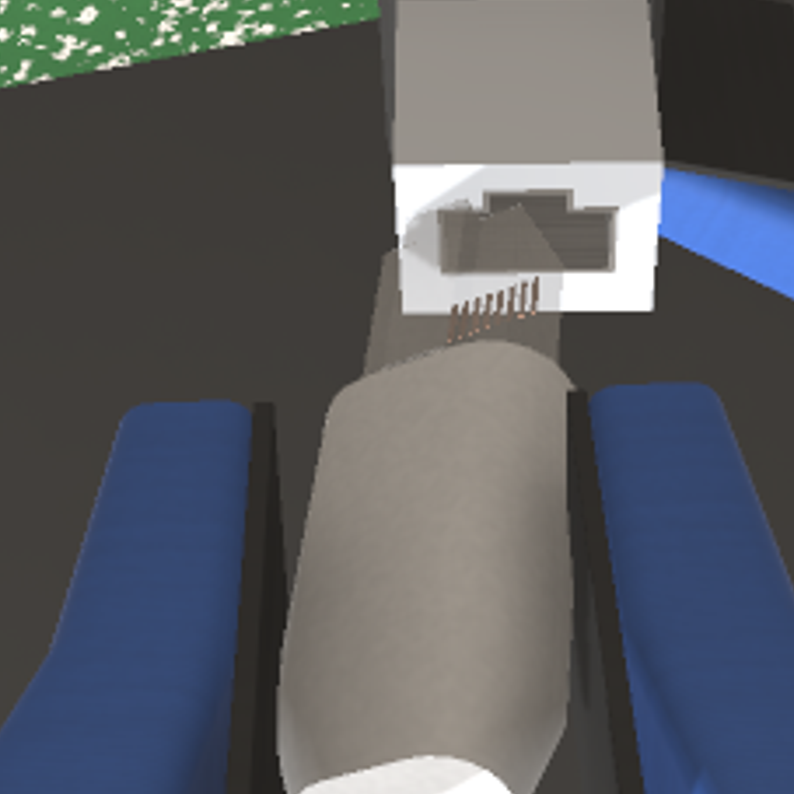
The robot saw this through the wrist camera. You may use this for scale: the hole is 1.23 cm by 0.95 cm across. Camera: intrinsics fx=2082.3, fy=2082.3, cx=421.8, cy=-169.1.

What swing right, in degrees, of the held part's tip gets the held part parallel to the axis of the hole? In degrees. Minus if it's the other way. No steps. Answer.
-5
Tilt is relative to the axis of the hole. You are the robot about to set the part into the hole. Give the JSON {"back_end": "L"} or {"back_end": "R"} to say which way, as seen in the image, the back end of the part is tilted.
{"back_end": "L"}
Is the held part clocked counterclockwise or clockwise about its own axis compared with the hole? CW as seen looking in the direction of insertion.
Counterclockwise
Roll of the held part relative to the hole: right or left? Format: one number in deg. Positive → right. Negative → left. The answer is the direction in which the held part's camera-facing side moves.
-29
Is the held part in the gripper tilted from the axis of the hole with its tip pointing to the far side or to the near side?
Far side
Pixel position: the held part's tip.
x=474, y=257
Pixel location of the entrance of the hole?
x=527, y=241
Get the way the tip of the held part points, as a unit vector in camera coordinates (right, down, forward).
[0.11, -0.53, 0.84]
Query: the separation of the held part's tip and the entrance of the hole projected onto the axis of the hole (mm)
1.3
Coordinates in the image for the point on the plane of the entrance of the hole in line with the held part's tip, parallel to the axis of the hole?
x=473, y=242
